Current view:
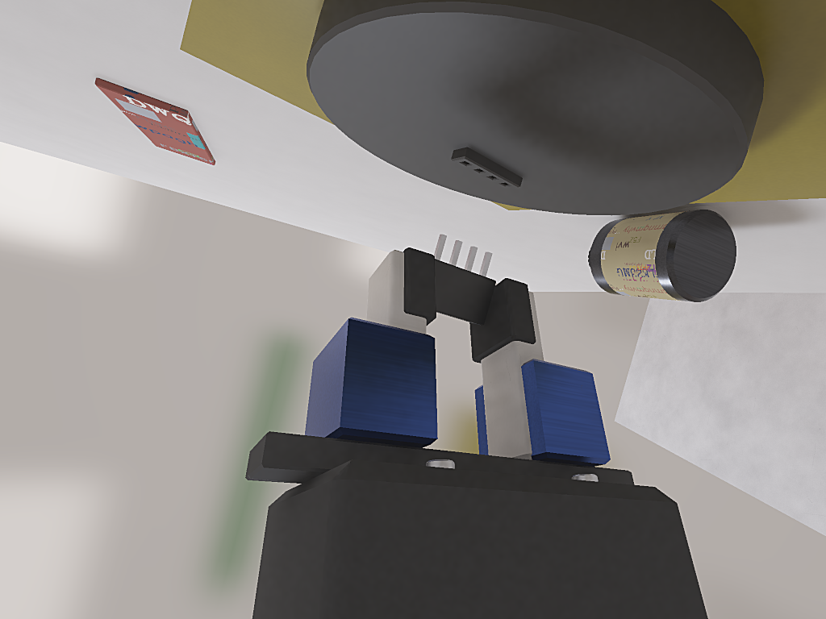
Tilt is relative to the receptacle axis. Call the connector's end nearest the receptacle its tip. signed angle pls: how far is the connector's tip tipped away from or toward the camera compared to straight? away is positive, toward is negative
+2°
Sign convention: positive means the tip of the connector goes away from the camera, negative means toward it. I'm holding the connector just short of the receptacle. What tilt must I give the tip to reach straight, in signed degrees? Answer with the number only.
-2
